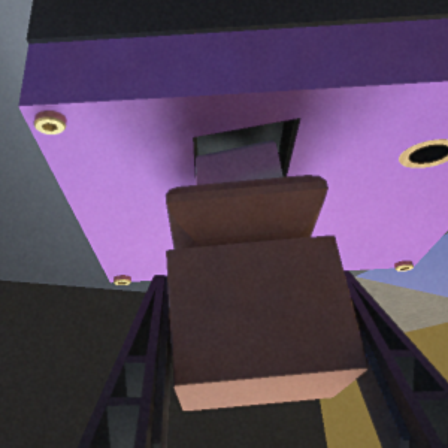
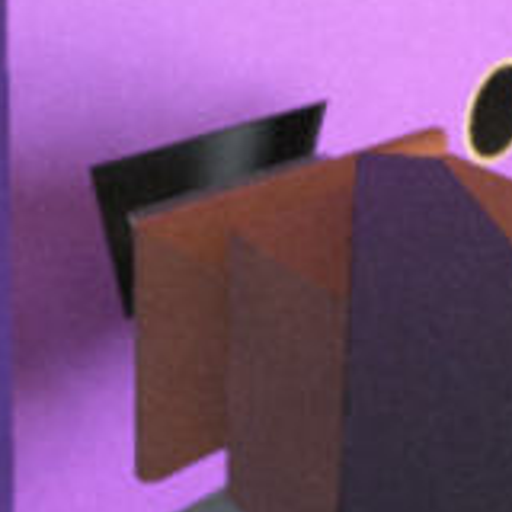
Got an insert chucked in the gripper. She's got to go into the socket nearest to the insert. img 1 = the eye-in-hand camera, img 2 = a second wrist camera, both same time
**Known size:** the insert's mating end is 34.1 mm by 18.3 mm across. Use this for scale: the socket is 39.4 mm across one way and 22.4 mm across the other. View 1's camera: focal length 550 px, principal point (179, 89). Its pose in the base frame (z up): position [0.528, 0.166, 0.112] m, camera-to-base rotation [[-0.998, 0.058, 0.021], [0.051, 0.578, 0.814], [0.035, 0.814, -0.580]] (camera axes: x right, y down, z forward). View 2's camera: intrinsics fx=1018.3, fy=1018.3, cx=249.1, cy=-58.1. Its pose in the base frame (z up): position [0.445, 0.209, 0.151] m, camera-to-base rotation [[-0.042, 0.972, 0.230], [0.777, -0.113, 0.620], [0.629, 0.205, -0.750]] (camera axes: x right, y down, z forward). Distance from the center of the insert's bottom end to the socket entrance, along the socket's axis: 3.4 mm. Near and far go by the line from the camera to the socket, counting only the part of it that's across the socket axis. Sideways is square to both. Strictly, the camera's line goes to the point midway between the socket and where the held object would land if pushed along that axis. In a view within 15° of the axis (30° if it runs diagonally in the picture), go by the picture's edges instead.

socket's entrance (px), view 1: (242, 164)
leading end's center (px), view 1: (232, 176)
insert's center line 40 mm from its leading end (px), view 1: (257, 349)
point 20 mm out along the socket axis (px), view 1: (251, 241)
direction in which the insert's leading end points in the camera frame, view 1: [-0.07, -0.80, 0.59]
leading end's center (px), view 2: (227, 238)
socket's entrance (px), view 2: (216, 209)
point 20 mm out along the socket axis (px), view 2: (311, 271)
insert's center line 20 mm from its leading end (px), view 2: (323, 300)
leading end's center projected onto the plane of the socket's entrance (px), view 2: (213, 228)
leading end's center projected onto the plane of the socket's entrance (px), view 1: (231, 164)
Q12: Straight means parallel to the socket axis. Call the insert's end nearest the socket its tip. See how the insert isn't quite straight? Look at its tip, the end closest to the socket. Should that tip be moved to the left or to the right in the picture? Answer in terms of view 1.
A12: Right
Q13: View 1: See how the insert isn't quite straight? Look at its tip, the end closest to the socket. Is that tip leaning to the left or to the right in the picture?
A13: Left
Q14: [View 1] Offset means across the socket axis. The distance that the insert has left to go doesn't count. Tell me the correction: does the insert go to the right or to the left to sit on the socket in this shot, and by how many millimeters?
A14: To the right, 3 millimeters
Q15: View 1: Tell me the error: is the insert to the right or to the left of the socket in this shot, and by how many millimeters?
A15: To the left, 3 millimeters
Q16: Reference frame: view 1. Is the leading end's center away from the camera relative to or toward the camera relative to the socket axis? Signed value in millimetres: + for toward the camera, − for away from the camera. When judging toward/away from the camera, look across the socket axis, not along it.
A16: 1
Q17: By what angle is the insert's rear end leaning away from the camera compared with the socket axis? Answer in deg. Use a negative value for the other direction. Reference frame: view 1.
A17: -1
